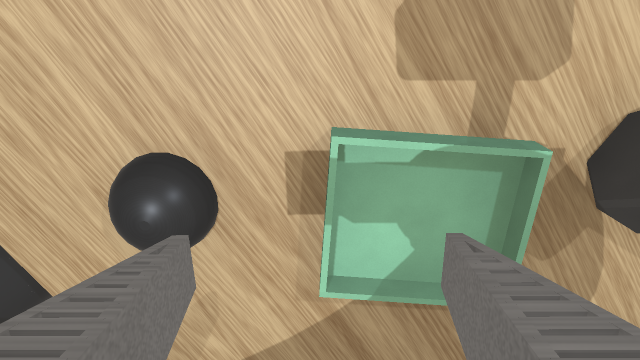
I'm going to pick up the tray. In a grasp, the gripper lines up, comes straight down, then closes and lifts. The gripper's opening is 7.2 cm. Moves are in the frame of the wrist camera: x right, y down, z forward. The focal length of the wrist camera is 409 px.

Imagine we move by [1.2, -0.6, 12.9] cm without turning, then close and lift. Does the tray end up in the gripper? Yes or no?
Yes

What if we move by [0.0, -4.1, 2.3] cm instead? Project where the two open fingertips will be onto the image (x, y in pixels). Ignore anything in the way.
[213, 129] and [423, 126]

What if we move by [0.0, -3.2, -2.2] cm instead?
[162, 142] and [472, 138]

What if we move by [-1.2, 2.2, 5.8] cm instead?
[206, 284] and [373, 284]

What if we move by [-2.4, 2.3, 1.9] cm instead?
[137, 317] and [352, 317]

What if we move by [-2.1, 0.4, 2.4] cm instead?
[154, 259] and [362, 258]
